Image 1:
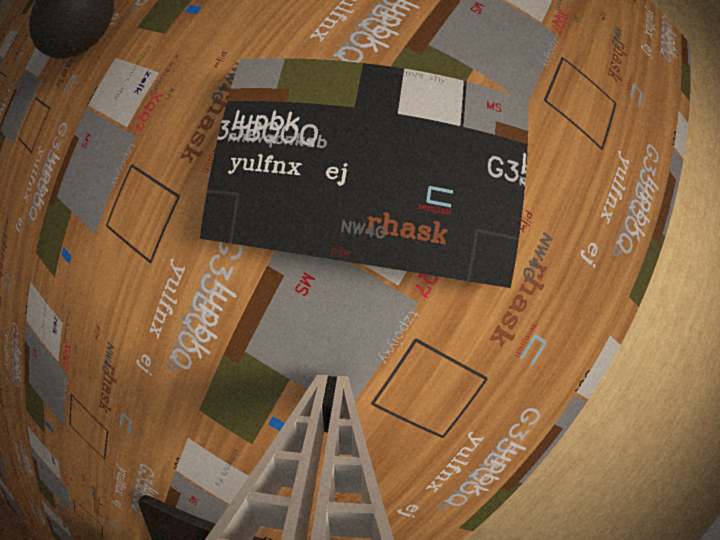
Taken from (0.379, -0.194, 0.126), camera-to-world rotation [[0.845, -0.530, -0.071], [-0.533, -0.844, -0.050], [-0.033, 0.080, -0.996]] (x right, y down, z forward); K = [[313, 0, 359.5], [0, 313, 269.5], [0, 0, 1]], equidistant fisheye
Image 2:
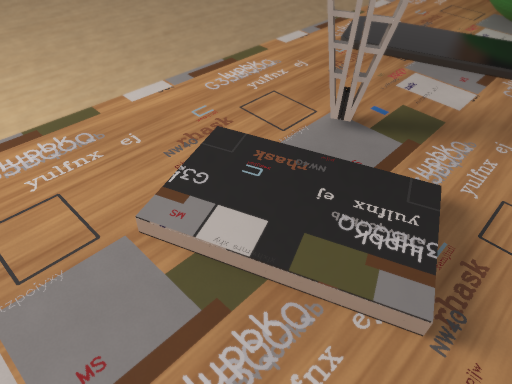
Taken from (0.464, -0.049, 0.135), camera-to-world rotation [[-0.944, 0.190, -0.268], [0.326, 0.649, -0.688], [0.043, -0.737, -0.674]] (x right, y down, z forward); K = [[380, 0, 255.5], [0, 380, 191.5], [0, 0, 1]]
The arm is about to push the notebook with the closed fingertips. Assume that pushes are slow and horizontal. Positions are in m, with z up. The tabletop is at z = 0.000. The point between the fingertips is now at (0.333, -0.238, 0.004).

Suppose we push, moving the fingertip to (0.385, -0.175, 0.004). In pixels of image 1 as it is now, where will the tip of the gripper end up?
(357, 193)

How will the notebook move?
It slides along with almost no turn.

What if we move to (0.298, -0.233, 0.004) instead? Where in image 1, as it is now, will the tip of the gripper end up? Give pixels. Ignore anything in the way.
(264, 411)

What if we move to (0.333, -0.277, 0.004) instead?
(380, 451)

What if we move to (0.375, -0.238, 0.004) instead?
(418, 341)

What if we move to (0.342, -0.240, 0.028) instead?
(349, 413)
